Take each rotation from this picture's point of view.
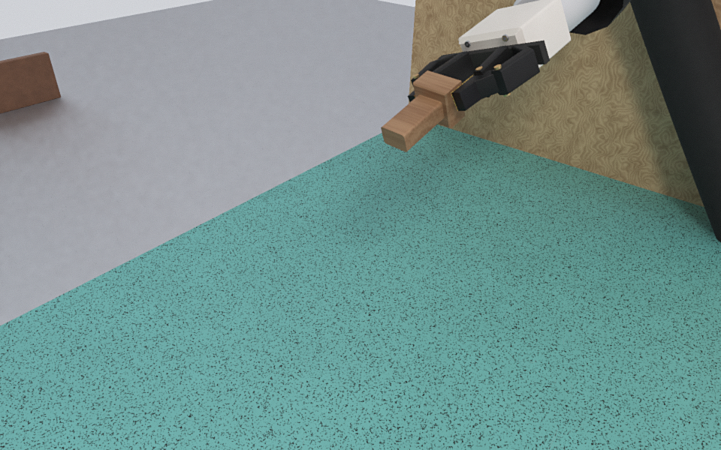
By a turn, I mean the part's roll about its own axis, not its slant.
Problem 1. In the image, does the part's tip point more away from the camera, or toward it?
toward
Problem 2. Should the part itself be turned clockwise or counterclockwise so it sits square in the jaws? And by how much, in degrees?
counterclockwise, 20 degrees
